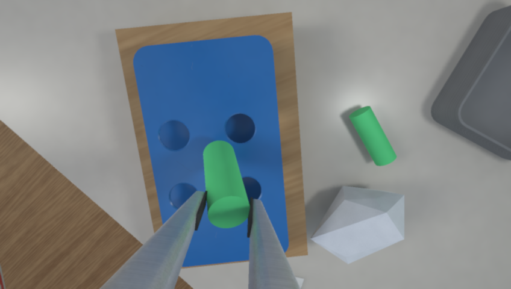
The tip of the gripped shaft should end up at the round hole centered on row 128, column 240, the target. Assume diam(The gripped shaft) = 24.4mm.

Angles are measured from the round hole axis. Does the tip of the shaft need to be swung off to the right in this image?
Yes.
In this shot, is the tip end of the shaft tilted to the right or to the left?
It's tilted to the left.
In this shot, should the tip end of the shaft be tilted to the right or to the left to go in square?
It should be tilted to the right.
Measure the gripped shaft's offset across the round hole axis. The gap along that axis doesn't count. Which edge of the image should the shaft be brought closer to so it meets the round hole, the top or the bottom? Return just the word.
top
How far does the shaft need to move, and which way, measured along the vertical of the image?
18.0 mm toward the top
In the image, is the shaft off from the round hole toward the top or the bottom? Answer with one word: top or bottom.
bottom
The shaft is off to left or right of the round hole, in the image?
Left
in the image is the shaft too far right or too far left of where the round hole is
too far left
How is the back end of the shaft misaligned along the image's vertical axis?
Tilted down
